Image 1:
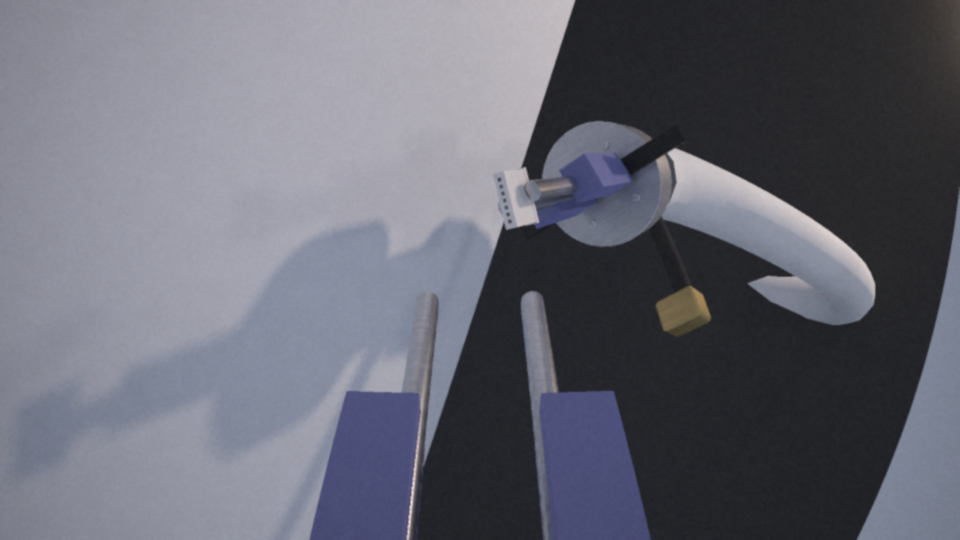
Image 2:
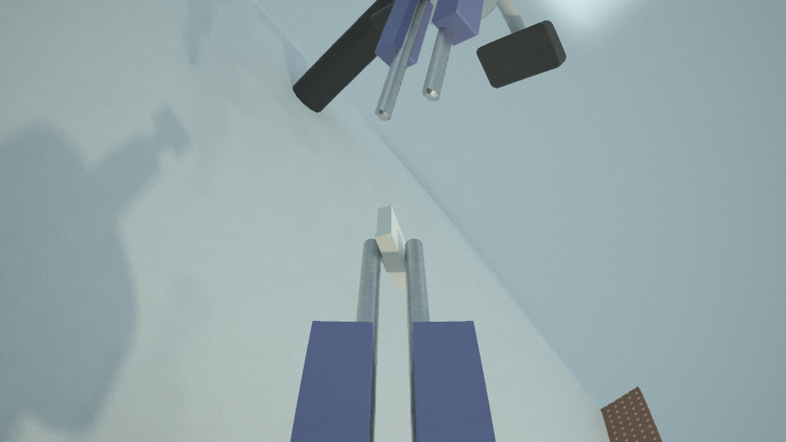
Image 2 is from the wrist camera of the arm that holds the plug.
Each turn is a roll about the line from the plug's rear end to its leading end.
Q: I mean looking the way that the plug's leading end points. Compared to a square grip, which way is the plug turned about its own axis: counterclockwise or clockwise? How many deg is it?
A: counterclockwise, 18°

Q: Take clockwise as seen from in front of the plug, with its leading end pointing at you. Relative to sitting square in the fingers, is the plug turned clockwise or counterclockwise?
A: clockwise

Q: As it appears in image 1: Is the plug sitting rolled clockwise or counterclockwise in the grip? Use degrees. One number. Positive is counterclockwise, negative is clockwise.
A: -18
